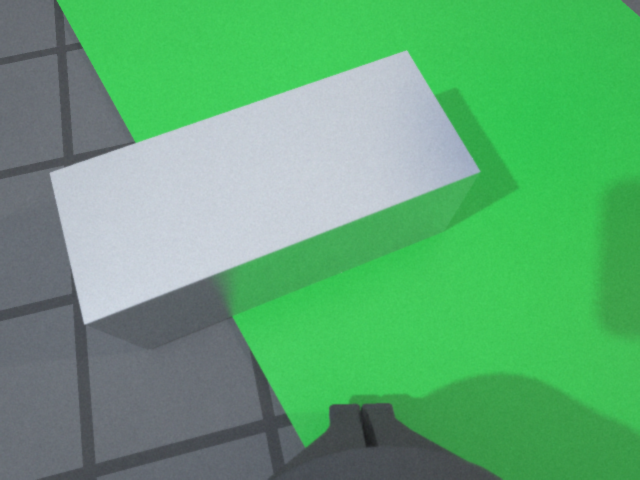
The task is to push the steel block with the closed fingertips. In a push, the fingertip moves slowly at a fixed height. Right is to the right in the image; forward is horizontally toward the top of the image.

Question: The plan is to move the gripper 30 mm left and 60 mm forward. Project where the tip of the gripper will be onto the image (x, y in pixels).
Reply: (268, 244)

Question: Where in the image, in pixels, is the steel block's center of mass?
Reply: (272, 206)

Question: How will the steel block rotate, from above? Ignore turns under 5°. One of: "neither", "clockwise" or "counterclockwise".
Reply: clockwise

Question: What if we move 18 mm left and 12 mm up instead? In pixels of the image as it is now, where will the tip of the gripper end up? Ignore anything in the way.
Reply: (299, 430)

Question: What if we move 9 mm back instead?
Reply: (361, 460)
